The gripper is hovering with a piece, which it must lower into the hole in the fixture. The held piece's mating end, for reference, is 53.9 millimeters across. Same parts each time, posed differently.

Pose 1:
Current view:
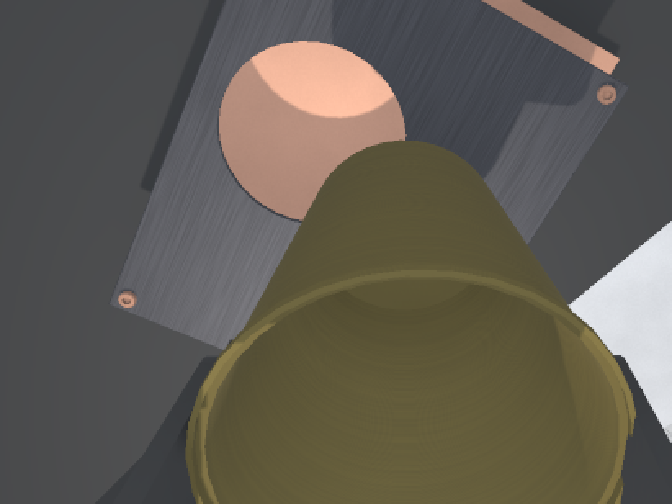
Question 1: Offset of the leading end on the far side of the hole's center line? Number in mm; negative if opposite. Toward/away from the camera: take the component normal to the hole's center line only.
+10
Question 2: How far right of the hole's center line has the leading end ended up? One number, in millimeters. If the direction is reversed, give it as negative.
+33
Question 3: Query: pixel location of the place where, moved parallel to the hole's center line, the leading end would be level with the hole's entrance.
[406, 192]
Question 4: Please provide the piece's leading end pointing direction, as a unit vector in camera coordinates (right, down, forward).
[-0.07, -0.45, 0.89]

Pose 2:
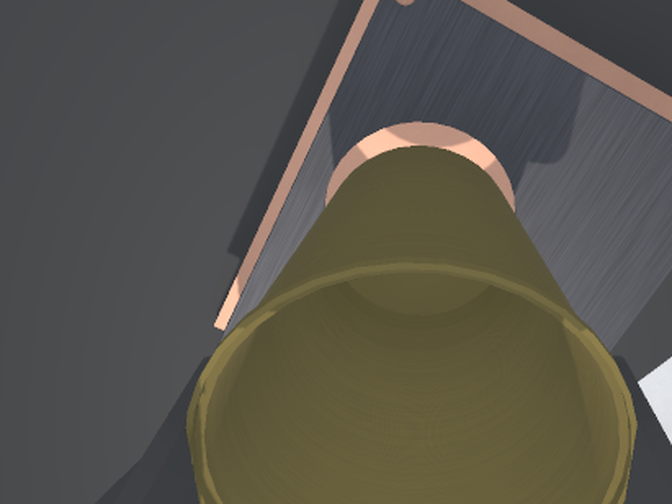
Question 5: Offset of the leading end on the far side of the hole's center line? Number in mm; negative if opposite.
0
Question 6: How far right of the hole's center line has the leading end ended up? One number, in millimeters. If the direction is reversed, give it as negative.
0
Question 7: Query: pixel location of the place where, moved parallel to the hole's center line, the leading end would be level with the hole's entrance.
[420, 216]
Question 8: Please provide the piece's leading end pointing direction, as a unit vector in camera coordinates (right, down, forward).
[-0.02, -0.42, 0.91]

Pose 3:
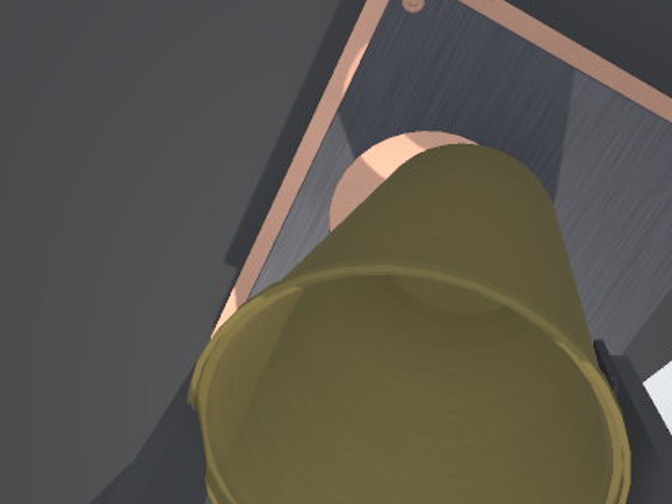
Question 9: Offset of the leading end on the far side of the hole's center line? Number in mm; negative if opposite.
-1
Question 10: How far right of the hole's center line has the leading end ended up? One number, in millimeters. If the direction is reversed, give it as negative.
+10
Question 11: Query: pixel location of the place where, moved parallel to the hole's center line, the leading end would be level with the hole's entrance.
[461, 219]
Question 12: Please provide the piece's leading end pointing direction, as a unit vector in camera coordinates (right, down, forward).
[0.13, -0.43, 0.89]

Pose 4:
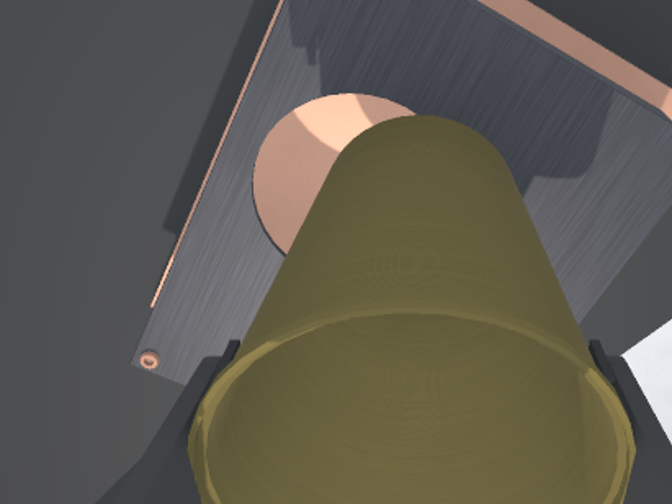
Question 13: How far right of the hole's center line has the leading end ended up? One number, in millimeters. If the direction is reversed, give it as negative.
+18
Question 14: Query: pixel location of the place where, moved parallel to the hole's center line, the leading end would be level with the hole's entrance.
[420, 201]
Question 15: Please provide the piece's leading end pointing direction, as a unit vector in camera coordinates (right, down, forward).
[-0.02, -0.55, 0.84]

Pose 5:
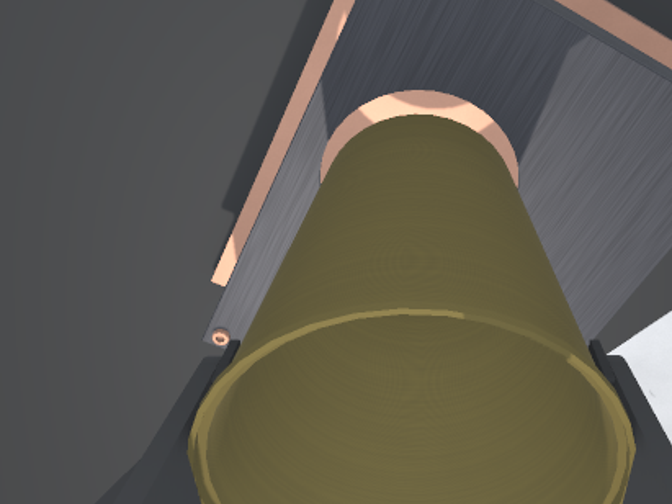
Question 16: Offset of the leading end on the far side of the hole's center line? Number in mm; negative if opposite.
-1
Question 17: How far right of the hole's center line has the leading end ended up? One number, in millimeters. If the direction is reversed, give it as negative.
0
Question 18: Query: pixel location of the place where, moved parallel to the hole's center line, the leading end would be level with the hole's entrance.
[419, 184]
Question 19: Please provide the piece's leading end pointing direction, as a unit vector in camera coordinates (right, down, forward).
[-0.02, -0.55, 0.83]

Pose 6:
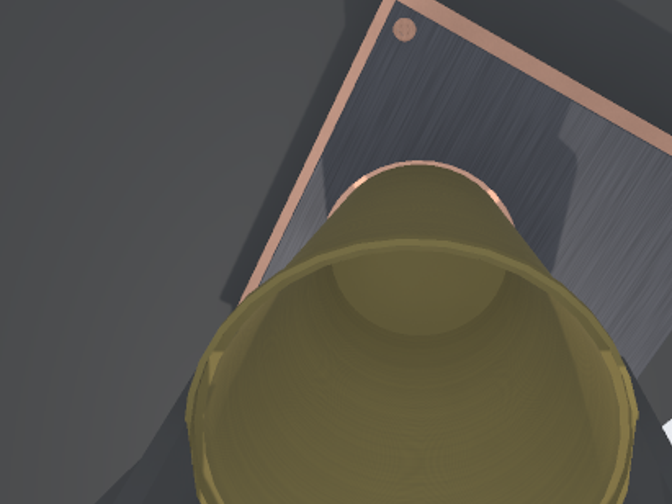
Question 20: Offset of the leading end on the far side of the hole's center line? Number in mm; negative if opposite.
-2
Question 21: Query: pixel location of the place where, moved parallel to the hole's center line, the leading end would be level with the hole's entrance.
[419, 252]
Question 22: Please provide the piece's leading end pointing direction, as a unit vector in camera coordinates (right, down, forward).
[-0.02, -0.34, 0.94]

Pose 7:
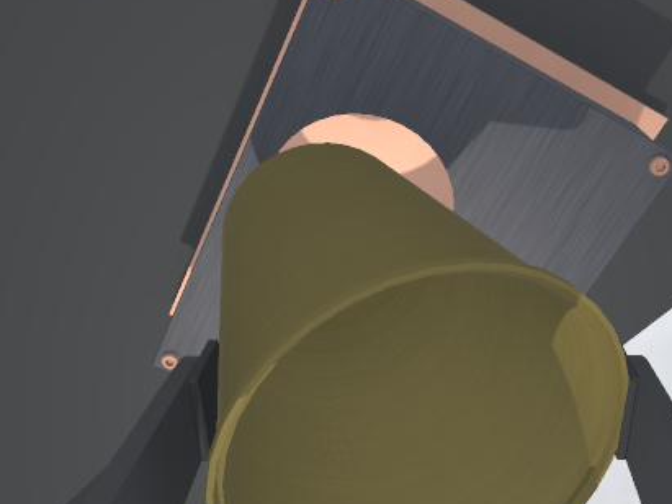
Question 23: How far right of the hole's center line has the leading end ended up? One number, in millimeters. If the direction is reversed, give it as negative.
-8
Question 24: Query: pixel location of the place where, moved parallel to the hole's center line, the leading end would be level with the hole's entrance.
[332, 204]
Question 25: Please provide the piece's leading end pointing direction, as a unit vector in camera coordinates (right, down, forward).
[-0.35, -0.42, 0.83]
